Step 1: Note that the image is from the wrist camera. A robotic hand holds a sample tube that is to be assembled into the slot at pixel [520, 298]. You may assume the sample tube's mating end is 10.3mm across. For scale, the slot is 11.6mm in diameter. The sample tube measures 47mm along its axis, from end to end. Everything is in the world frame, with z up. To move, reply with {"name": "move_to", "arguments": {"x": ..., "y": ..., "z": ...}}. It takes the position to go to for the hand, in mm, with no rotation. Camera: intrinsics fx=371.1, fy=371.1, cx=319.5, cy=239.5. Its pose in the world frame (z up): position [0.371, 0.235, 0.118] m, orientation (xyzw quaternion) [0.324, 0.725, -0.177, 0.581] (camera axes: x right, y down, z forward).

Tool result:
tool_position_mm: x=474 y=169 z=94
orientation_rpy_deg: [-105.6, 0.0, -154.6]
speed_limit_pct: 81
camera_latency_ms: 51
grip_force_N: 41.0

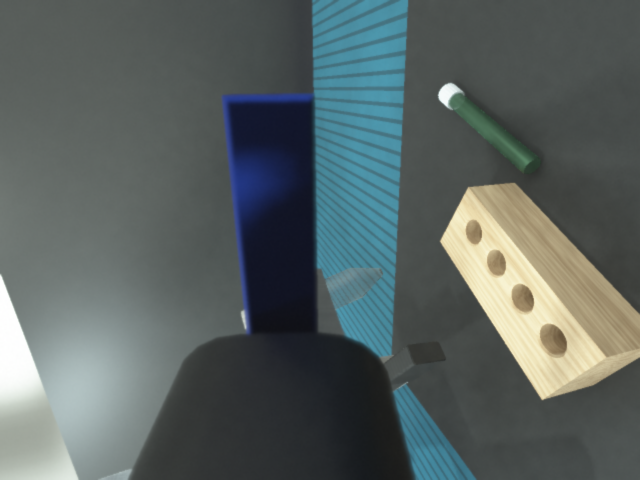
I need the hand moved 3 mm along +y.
{"name": "move_to", "arguments": {"x": 474, "y": 172, "z": 94}}
